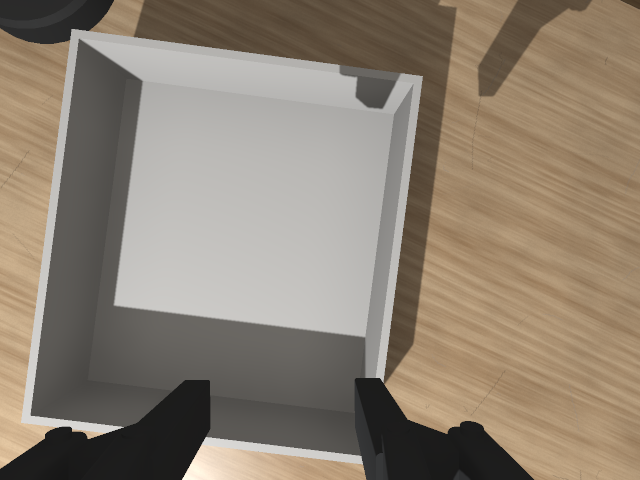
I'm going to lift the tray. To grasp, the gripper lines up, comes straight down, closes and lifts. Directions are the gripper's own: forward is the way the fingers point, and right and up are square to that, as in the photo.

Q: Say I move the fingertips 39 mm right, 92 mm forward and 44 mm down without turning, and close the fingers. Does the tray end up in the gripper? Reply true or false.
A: true

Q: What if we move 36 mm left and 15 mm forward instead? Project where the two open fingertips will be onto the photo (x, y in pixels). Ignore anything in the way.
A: (116, 386) and (244, 385)

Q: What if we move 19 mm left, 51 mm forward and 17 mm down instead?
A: (197, 393) and (298, 391)

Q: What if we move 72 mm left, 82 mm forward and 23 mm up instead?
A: (111, 291) and (196, 291)

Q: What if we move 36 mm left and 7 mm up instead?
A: (87, 384) and (233, 382)

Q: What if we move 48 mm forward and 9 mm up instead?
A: (240, 335) and (342, 334)

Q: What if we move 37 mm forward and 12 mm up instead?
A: (235, 335) and (344, 333)

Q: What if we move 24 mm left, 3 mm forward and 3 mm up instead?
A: (133, 390) and (275, 389)

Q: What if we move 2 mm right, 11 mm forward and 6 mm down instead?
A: (224, 407) and (356, 406)
